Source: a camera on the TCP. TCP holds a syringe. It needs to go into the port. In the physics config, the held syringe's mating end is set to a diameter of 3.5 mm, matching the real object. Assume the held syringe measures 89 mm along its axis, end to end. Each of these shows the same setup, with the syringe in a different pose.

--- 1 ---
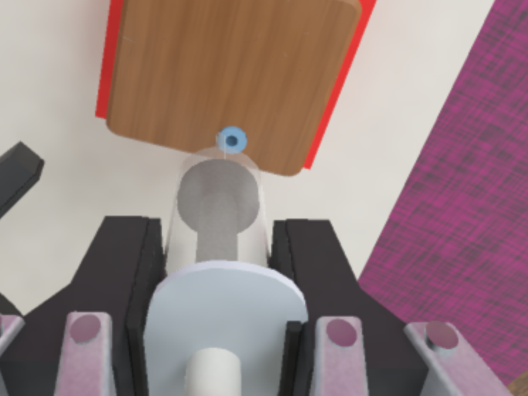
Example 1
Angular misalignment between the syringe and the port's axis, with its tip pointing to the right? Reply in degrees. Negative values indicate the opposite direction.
-4
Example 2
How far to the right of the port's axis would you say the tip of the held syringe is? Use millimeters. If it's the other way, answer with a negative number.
-3.9
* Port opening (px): (231, 141)
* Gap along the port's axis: 0.3 mm

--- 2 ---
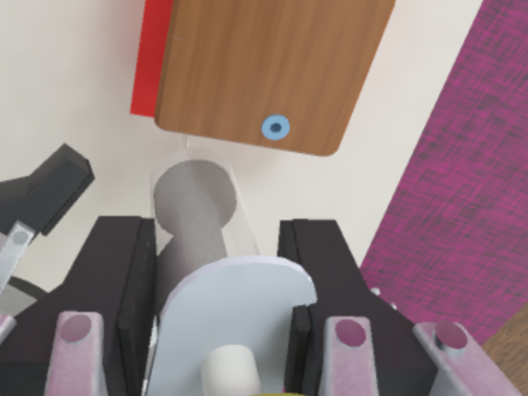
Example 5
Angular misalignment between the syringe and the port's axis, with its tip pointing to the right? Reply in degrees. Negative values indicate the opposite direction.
-9
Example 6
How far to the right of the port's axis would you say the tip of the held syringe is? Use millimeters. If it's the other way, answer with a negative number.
-31.6
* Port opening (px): (275, 128)
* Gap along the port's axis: 10.5 mm

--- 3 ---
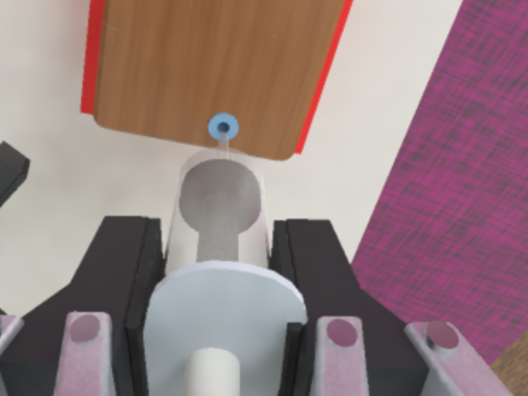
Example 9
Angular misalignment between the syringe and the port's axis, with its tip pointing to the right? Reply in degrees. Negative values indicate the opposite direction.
1
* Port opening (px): (223, 127)
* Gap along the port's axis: 0.2 mm

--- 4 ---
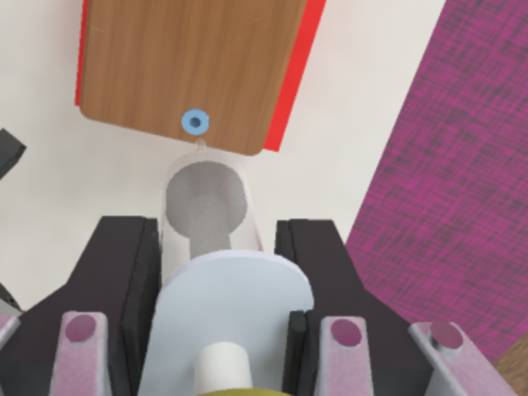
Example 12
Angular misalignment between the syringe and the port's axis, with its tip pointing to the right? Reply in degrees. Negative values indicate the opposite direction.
-10
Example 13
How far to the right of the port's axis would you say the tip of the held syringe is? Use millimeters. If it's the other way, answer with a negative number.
3.4
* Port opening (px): (195, 122)
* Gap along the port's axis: 11.8 mm

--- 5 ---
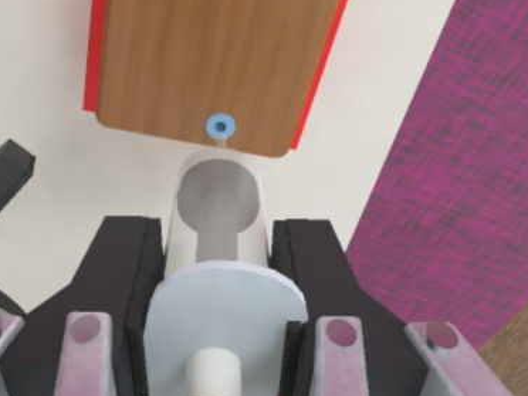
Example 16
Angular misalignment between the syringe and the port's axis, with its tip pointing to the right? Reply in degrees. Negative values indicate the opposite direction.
0
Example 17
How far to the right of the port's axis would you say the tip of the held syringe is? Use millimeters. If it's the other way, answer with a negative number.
0.0
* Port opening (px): (220, 127)
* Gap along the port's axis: 5.6 mm

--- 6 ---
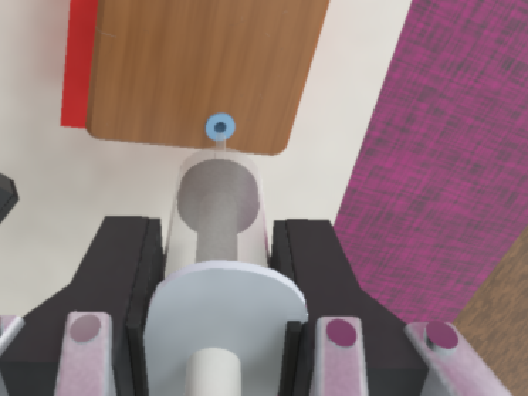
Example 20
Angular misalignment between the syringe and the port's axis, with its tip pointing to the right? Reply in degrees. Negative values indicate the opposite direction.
10
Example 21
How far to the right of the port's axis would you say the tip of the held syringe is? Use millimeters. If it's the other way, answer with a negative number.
-0.9
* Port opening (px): (220, 127)
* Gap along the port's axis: 1.8 mm

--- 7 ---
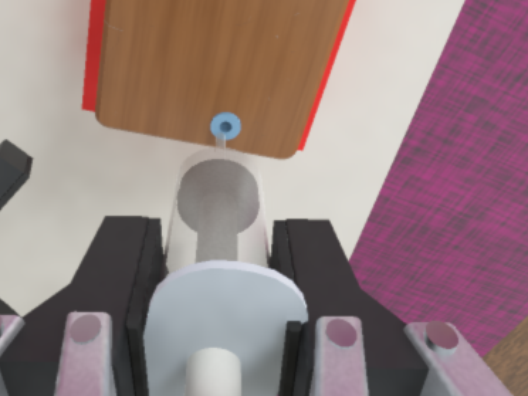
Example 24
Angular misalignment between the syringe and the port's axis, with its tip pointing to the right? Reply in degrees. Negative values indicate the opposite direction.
0
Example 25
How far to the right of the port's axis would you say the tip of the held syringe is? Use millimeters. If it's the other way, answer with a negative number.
-1.7
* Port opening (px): (225, 127)
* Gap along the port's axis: 0.2 mm
